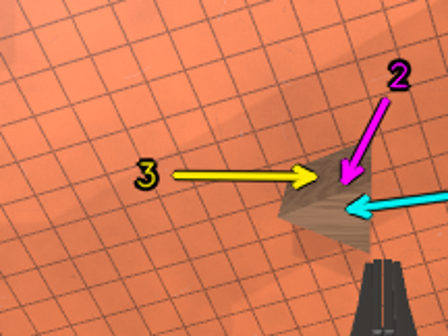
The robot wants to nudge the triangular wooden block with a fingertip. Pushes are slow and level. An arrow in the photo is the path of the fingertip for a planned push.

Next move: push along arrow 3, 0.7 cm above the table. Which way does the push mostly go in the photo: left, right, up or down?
right

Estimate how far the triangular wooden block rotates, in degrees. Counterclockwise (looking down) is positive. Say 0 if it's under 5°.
0
